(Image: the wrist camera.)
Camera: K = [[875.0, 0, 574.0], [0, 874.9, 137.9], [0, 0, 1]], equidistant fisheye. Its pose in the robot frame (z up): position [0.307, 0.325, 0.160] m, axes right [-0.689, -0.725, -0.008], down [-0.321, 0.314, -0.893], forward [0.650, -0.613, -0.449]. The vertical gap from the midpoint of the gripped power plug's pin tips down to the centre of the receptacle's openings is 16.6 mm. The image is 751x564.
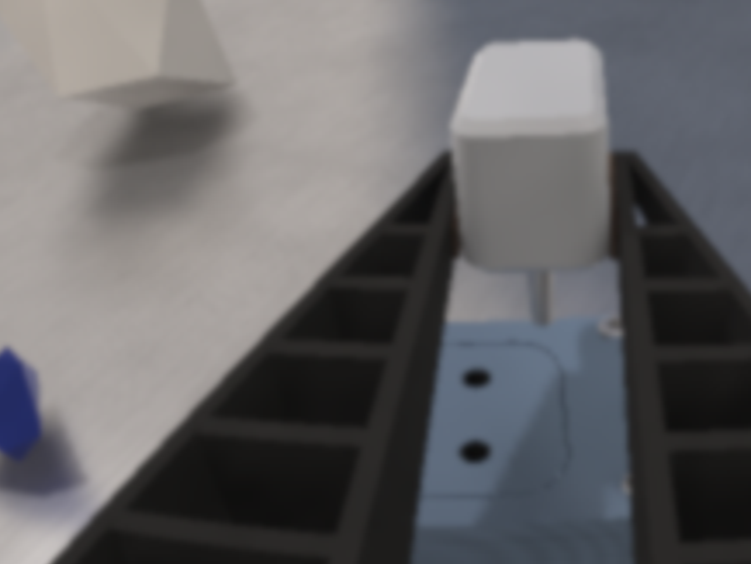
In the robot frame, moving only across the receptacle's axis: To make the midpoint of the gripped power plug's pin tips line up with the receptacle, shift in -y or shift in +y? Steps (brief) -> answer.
Move right ≈ -13.9 mm, along [-0.61, -0.79, 0.00]
Move away from the camera ≈ -13.5 mm, along [0.79, -0.61, 0.00]
y: -13.9 × -0.79 + -13.5 × -0.61 = 19.2 mm
Answer: +y
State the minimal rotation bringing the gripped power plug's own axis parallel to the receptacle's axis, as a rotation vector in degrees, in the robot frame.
[-2, -4, 0]
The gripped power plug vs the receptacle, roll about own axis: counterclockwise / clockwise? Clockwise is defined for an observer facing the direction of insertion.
Clockwise
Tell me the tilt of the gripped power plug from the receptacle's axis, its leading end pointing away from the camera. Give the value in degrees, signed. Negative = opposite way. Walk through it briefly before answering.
If it were straight, the gripped power plug would be seen about 53° from end-on
It's seen about 57° from end-on
Its tail end leans 57 - 53 = 4° away from the camera, so its leading end points towards the camera
Answer: -4
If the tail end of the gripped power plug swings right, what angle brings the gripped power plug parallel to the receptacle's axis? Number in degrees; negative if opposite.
1
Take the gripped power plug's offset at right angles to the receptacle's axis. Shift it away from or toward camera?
Toward
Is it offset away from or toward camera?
Away
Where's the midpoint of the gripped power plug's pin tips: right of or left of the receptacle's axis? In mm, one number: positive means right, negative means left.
13.9
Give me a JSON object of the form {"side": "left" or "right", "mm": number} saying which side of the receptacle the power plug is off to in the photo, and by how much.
{"side": "right", "mm": 13.9}
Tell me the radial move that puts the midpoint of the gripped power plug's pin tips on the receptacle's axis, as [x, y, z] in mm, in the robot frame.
[-2.2, 19.2, 0.0]
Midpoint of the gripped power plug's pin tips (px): [544, 291]
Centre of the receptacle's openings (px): [475, 413]
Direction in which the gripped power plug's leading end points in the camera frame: [0.03, 0.92, 0.39]
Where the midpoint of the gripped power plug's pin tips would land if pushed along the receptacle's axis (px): [547, 360]
